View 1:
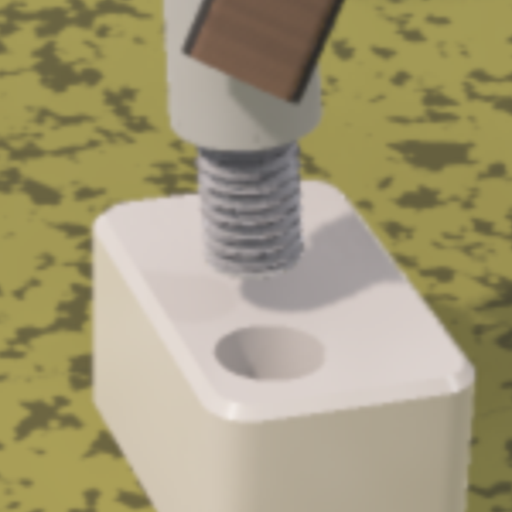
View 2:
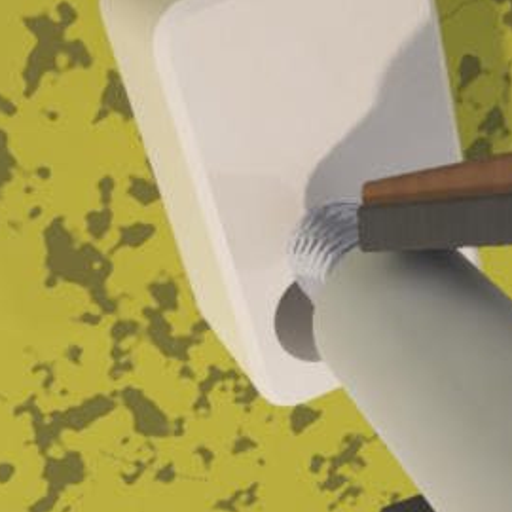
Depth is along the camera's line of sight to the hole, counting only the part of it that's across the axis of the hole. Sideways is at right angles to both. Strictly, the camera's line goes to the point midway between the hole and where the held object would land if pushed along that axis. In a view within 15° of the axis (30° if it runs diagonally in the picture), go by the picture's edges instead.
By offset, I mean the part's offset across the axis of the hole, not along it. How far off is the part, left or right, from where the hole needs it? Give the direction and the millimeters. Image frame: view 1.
3.1 mm left

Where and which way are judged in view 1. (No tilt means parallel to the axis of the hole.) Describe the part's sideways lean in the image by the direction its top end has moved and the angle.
Left, 5°

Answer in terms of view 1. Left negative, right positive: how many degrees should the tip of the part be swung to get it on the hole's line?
-5°

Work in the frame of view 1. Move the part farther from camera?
No
